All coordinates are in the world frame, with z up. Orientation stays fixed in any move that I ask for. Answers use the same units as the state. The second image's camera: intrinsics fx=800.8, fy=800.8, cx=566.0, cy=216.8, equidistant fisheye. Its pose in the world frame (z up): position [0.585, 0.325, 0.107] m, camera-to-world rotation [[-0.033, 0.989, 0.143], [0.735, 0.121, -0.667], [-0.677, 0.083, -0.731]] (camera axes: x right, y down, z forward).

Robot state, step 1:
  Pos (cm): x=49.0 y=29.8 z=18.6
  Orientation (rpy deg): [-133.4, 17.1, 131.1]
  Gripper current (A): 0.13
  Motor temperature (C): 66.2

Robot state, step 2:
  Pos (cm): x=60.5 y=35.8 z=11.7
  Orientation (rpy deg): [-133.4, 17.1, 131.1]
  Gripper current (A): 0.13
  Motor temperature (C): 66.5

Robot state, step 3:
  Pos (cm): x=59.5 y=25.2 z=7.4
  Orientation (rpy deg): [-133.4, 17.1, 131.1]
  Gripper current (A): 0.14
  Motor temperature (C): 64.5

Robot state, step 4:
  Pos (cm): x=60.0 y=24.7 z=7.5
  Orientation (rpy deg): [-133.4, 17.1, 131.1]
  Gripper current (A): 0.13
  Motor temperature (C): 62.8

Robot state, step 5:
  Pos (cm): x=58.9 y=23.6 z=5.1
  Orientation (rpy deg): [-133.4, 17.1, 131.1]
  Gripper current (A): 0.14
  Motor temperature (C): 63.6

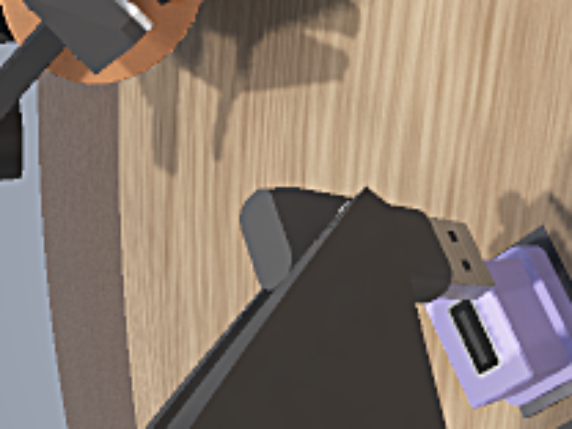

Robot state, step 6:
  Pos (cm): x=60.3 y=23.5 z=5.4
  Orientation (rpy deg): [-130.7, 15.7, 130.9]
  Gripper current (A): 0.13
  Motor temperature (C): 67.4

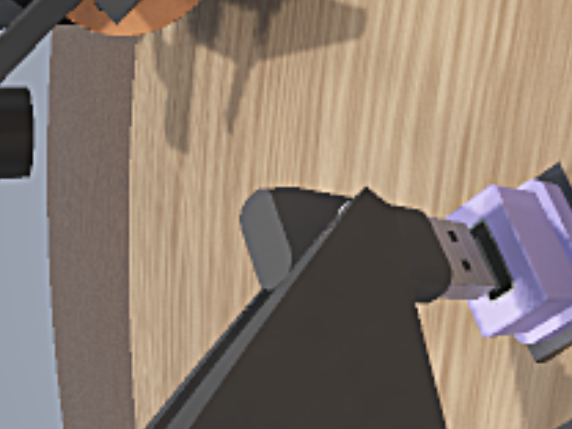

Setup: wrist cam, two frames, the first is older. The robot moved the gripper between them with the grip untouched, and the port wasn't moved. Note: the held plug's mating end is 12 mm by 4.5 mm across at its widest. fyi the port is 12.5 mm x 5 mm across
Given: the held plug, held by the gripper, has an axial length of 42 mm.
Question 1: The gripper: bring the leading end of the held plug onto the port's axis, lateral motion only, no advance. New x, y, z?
x=60.3 y=23.5 z=5.4
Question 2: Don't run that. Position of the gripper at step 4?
x=60.0 y=24.7 z=7.5
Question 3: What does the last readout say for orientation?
[-130.7, 15.7, 130.9]
